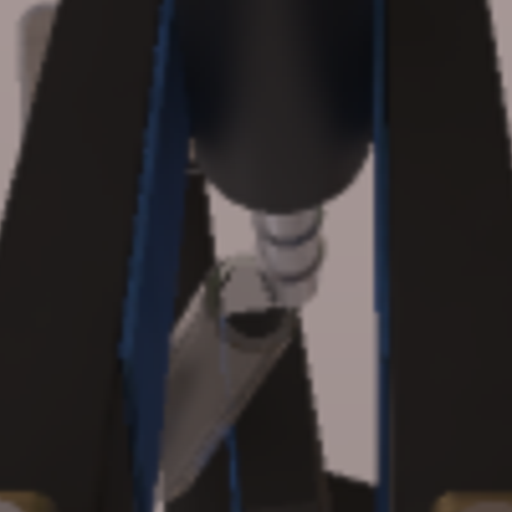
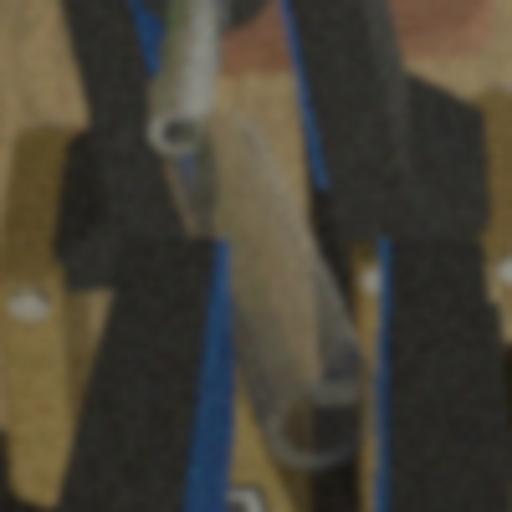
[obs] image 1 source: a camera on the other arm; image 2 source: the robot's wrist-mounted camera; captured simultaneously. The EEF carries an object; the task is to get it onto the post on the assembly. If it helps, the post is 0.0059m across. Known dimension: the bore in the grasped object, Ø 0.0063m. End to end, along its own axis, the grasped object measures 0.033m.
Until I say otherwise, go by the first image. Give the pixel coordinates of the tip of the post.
(291, 281)

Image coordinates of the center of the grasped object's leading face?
(252, 301)

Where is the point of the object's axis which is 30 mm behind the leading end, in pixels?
(164, 440)

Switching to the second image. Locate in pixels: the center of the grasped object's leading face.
(214, 151)

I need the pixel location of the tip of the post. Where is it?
(177, 133)

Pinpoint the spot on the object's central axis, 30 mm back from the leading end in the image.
(312, 388)

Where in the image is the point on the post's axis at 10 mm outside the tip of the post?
(164, 210)

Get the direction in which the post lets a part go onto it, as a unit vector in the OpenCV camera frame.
[0.01, -0.48, 0.87]

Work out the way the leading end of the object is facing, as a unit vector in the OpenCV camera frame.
[-0.31, -0.42, 0.85]

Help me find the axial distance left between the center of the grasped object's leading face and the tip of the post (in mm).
2 mm

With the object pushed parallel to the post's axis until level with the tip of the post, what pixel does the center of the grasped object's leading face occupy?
(216, 137)

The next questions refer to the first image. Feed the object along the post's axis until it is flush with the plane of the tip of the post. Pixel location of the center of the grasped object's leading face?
(252, 290)

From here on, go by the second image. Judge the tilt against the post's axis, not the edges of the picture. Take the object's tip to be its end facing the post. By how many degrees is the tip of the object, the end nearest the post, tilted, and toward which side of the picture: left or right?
17.9° to the left

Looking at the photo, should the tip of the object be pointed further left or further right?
It should be pointed further right.

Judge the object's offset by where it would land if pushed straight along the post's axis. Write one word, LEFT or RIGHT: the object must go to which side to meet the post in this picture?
LEFT

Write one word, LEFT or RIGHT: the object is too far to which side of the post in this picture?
RIGHT

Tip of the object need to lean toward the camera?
Yes

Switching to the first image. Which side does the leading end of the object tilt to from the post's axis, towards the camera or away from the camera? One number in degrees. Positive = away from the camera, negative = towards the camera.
-2.5
